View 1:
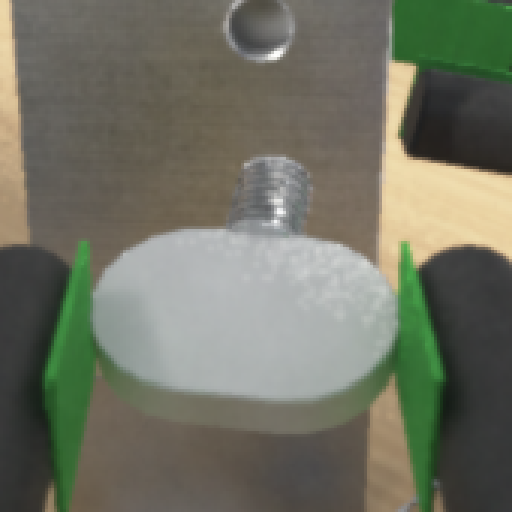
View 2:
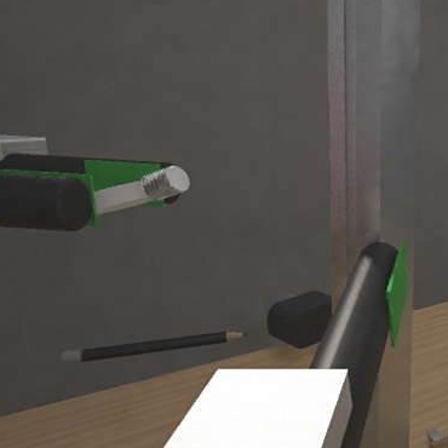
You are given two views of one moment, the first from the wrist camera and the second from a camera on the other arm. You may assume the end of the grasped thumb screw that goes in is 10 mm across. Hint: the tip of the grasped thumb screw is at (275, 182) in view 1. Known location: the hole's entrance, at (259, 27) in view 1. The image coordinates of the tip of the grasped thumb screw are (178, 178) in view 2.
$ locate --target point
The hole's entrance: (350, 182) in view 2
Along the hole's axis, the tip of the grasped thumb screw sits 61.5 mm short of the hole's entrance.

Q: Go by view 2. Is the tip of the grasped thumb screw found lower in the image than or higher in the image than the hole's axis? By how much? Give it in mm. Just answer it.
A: 2.6 mm lower

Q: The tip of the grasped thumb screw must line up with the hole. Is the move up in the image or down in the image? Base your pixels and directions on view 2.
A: Up

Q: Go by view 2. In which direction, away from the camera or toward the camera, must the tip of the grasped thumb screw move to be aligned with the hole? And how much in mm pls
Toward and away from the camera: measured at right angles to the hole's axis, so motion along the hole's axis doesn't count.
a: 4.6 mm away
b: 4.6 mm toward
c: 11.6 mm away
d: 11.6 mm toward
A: a

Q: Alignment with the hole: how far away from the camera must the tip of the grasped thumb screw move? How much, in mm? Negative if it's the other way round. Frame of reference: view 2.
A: 4.6

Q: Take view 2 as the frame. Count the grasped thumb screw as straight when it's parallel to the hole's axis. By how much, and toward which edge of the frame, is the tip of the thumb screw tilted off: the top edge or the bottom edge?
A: 19° toward the top edge

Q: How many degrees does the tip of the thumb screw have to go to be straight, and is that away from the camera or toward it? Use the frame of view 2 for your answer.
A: 10°, away from the camera

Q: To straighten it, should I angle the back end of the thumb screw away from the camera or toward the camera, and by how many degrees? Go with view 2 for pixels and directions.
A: Toward the camera, 10 degrees

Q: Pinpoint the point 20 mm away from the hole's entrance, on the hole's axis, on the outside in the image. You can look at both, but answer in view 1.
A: (253, 65)

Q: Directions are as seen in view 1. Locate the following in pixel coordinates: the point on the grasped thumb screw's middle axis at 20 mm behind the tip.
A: (250, 297)

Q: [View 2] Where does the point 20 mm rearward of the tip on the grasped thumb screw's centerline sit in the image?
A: (136, 193)

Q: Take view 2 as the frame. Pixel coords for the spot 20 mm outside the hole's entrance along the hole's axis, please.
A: (296, 178)

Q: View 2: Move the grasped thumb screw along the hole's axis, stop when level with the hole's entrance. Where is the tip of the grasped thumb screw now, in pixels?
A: (346, 189)

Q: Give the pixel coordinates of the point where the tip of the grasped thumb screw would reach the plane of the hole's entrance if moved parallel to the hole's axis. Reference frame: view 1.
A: (288, 38)

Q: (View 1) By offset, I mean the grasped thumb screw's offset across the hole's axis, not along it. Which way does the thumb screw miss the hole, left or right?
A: right

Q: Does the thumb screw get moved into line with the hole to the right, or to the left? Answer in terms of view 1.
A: left
